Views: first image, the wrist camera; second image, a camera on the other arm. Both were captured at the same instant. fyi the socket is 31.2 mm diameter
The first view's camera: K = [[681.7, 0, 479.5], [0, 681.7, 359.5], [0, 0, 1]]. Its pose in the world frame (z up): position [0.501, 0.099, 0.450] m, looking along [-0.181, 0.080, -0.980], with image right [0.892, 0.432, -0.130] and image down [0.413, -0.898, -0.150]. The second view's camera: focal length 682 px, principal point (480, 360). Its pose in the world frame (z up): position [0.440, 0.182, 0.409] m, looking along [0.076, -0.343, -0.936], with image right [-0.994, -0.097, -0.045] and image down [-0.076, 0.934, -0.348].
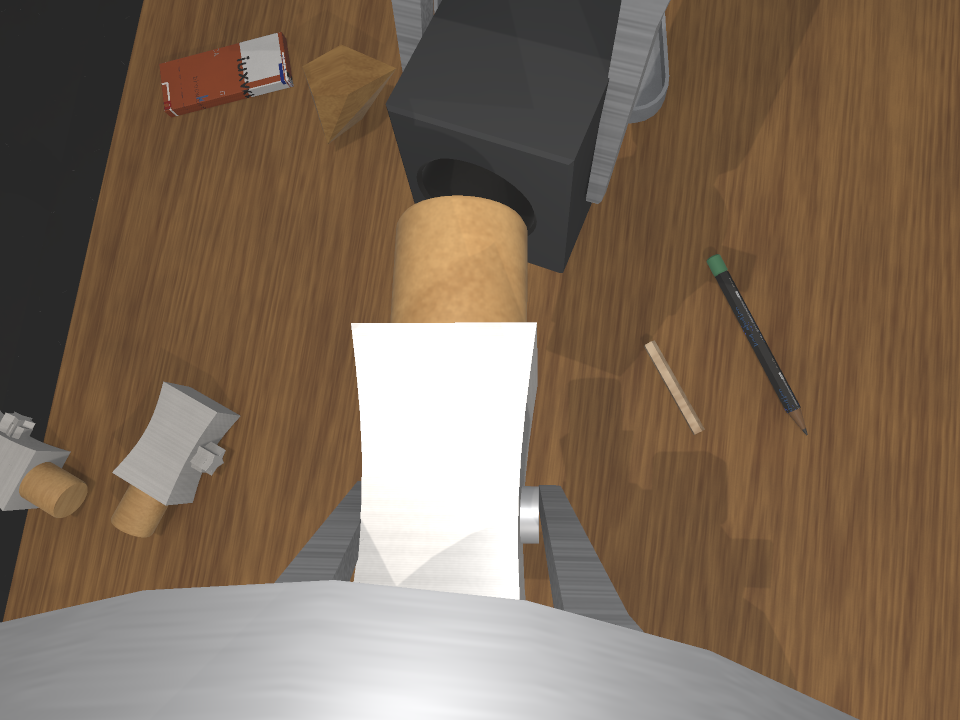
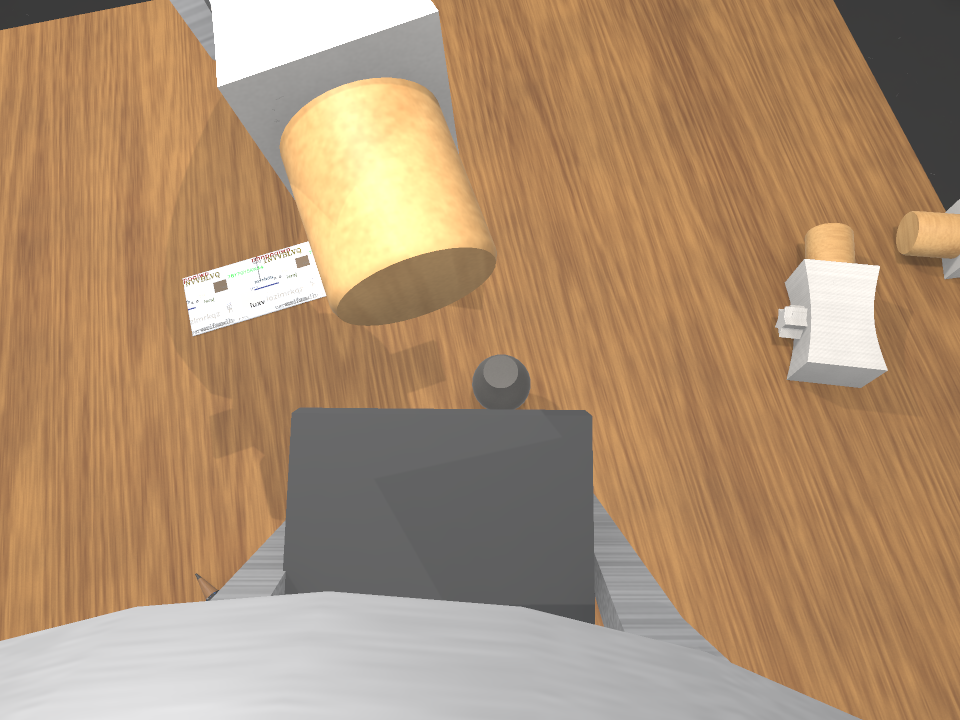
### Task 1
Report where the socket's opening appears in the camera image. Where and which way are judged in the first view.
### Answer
(476, 202)
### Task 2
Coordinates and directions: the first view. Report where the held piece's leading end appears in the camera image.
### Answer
(462, 226)
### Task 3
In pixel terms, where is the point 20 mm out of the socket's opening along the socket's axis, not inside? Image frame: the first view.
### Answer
(445, 267)
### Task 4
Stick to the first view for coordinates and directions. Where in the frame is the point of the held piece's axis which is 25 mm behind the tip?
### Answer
(458, 337)
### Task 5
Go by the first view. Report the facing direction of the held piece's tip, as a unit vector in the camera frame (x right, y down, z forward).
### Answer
[0.02, -0.96, 0.27]
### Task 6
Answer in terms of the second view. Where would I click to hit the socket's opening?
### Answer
(465, 421)
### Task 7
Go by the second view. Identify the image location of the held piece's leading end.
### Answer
(418, 289)
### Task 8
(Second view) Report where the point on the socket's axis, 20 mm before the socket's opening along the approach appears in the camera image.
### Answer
(467, 317)
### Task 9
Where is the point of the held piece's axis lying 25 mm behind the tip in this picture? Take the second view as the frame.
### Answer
(370, 157)
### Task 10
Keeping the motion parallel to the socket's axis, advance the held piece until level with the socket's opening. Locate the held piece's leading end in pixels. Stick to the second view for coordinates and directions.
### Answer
(414, 410)
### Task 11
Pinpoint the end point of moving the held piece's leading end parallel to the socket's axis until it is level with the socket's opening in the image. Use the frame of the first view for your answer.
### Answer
(496, 155)
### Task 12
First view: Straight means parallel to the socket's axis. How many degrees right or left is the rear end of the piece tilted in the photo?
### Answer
21° right.
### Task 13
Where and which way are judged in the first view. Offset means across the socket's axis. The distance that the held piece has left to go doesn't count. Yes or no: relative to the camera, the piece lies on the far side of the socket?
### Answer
No
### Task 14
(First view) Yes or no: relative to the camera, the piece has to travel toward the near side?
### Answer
No
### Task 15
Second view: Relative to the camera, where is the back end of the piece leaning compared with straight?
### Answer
Away from the camera
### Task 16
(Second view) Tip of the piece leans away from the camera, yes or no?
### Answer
No
